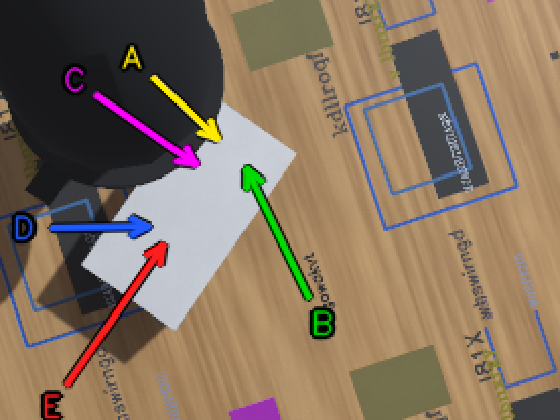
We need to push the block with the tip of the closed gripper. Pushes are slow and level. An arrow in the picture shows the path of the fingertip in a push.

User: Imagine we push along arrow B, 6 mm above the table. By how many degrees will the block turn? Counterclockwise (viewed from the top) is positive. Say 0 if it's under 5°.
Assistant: 28
